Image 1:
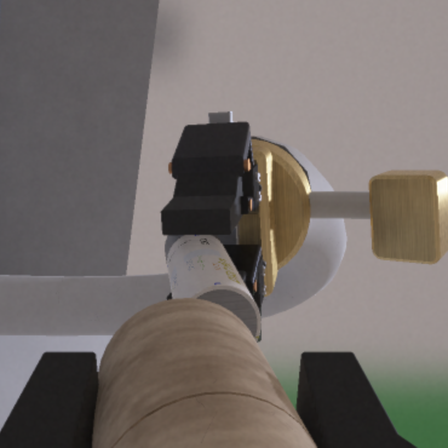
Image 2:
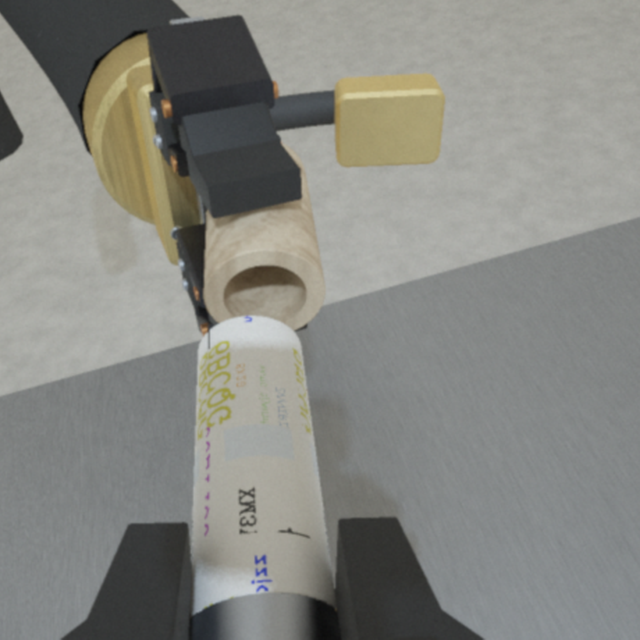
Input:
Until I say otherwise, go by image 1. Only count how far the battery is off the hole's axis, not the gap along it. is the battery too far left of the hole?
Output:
no
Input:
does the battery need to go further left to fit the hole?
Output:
yes
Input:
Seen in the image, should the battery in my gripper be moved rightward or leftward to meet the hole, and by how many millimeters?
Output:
Leftward, 11 mm
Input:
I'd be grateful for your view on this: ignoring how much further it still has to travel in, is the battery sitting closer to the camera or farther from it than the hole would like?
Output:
farther
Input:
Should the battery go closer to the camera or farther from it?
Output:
Closer
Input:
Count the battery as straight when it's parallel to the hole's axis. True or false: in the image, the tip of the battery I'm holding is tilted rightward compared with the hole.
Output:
False
